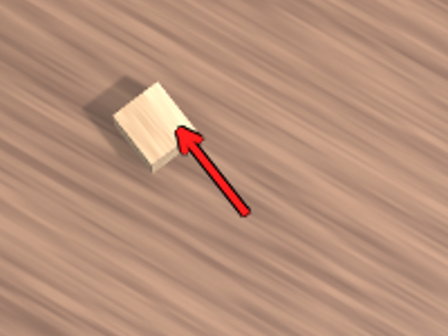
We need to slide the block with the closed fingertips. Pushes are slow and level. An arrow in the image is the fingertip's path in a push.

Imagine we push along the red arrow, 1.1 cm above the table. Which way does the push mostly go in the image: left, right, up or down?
up

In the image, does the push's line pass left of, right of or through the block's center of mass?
Right of it

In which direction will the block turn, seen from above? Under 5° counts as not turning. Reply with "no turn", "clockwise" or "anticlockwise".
anticlockwise
